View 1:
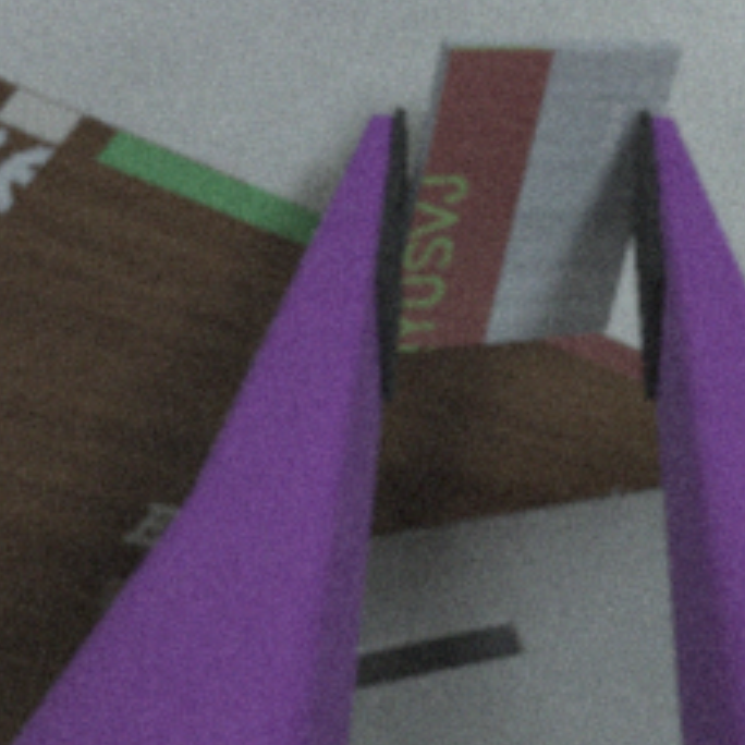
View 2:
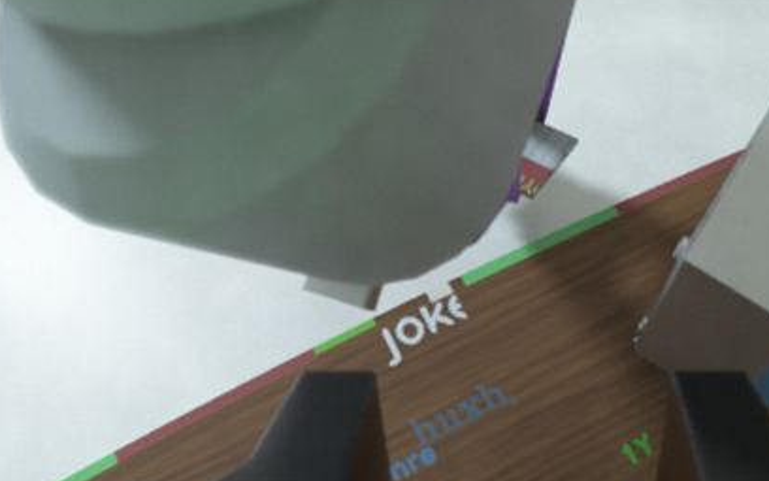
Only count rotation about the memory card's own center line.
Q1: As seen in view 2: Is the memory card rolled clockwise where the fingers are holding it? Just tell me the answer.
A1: Yes
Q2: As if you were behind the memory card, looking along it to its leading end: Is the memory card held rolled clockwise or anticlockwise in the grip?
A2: Anticlockwise
